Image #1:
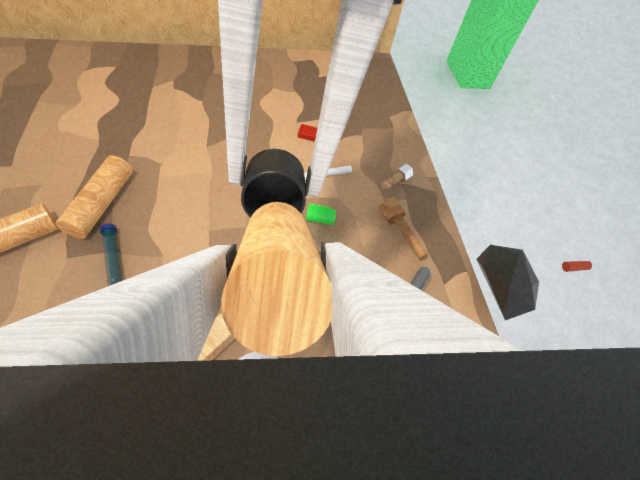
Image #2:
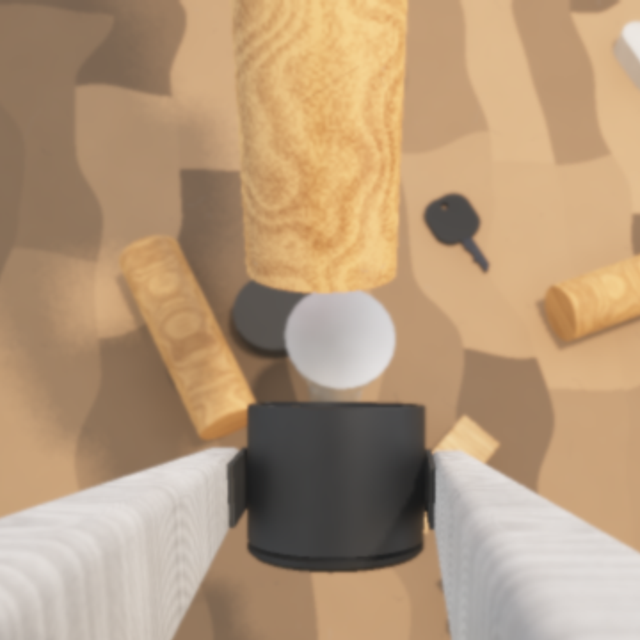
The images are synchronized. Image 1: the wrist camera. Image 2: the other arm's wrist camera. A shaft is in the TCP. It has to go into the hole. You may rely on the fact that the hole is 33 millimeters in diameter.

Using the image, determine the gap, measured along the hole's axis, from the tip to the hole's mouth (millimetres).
27 mm

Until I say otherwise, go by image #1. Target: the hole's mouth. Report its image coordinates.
(273, 200)

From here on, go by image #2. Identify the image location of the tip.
(322, 270)

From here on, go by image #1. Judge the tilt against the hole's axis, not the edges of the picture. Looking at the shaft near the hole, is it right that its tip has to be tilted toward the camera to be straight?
Yes

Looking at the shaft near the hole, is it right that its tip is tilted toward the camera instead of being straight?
No

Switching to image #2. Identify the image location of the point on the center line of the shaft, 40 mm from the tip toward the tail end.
(320, 42)

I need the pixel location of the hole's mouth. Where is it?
(337, 404)

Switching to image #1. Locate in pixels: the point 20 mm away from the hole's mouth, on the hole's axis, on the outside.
(271, 221)

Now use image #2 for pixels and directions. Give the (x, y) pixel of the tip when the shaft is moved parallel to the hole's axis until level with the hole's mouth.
(321, 403)

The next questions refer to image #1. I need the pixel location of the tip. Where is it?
(277, 231)

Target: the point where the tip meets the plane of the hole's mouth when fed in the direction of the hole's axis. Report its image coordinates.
(279, 203)

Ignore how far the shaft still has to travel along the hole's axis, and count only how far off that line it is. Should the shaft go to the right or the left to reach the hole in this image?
The left

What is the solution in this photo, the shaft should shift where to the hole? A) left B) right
A

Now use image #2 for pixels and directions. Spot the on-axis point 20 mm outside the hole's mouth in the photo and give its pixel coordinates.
(338, 304)
